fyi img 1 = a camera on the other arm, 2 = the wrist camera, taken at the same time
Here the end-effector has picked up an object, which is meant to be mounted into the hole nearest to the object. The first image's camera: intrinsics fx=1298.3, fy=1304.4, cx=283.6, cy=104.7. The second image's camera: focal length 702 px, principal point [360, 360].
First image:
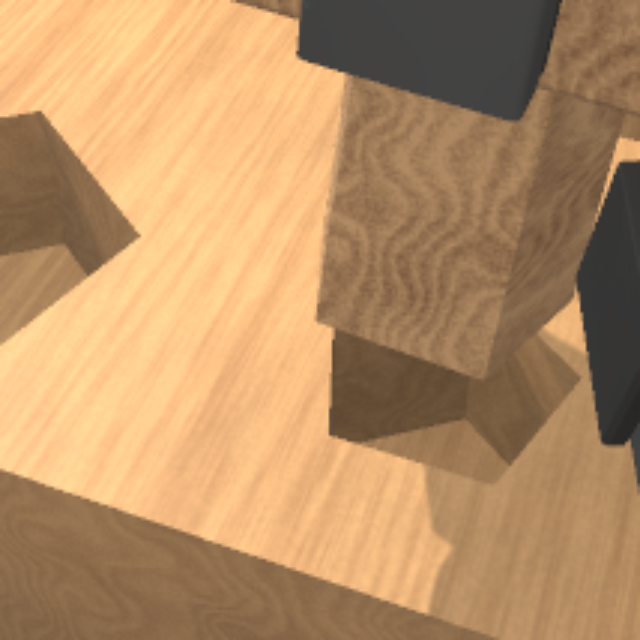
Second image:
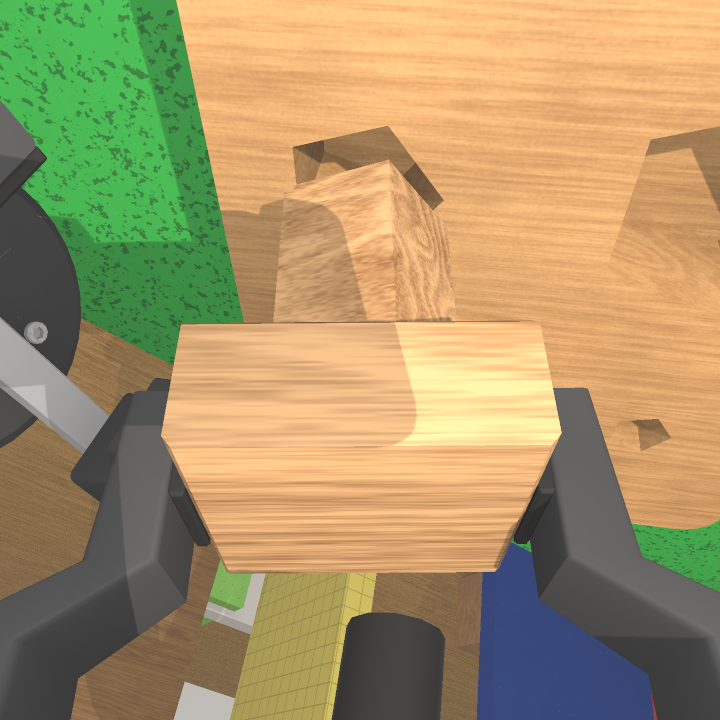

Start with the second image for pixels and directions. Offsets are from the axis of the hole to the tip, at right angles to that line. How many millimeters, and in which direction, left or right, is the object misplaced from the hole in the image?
1.1 mm, right
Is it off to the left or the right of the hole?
right
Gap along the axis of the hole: 13.4 mm
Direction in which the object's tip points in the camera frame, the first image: [-0.10, 0.85, 0.52]
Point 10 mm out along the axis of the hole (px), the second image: [354, 224]
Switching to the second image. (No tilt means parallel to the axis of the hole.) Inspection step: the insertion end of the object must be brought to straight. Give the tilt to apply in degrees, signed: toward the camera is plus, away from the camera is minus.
-3°
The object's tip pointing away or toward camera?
toward
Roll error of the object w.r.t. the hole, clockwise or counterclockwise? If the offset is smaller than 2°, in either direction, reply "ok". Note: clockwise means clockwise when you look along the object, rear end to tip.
ok
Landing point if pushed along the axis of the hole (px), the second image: [369, 184]
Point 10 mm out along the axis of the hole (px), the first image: [447, 316]
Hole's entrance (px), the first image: [442, 373]
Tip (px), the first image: [432, 281]
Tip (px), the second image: [359, 227]
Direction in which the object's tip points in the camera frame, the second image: [-0.01, -0.82, 0.58]
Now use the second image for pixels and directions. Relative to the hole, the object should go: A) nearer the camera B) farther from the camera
B
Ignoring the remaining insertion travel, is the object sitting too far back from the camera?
No.
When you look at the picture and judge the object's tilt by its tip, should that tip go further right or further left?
The tip should go further right.
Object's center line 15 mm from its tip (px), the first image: [454, 176]
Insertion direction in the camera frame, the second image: [0.15, -0.76, 0.63]
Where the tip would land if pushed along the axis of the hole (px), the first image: [427, 358]
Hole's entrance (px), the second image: [361, 193]
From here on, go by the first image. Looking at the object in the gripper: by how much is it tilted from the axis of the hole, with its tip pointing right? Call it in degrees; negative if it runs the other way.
-6
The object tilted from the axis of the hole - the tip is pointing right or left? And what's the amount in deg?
6° left
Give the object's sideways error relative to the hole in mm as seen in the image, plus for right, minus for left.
-2.0 mm
